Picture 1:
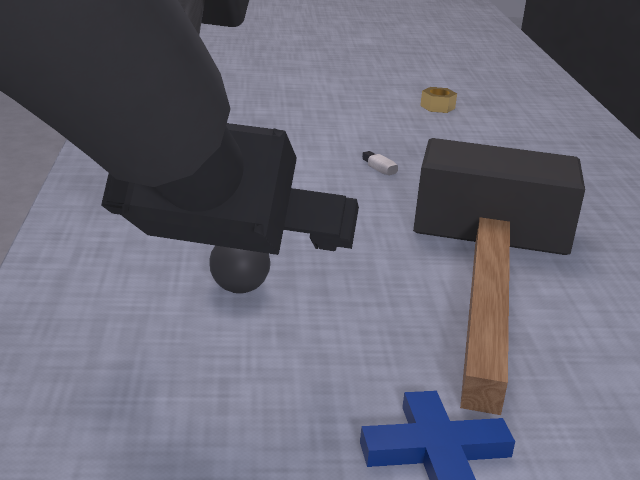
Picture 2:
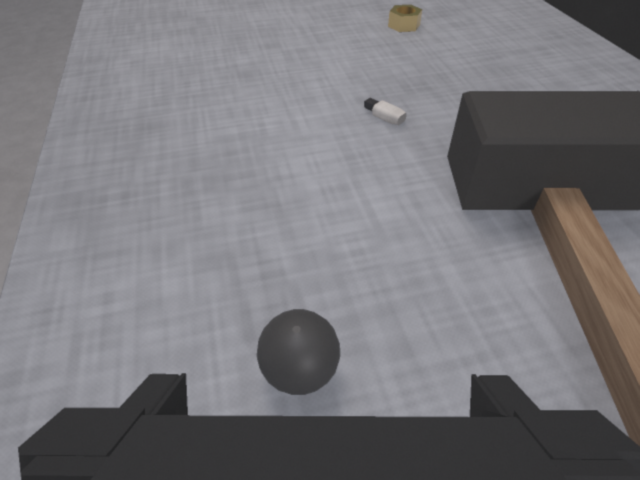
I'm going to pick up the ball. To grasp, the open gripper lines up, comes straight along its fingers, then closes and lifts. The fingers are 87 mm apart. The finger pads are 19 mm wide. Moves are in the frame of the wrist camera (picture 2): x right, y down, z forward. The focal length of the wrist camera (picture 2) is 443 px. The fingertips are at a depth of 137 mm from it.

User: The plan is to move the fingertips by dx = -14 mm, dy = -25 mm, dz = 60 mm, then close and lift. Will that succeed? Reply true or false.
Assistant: false

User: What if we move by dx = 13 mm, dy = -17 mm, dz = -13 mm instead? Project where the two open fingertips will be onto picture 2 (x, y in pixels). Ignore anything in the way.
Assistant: [219, 358] and [530, 359]

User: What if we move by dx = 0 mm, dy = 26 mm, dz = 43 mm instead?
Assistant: [219, 426] and [433, 428]

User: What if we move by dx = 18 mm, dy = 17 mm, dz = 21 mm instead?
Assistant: [256, 426] and [501, 428]

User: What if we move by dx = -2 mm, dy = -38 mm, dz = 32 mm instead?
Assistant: [207, 271] and [435, 271]

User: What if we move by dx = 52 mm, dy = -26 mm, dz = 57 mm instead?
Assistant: [344, 293] and [544, 294]

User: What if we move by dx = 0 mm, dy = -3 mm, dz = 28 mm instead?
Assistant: [209, 364] and [444, 365]

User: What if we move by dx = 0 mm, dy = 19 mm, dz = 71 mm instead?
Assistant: [232, 386] and [418, 387]

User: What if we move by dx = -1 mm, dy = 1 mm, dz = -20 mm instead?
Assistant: [163, 433] and [493, 435]
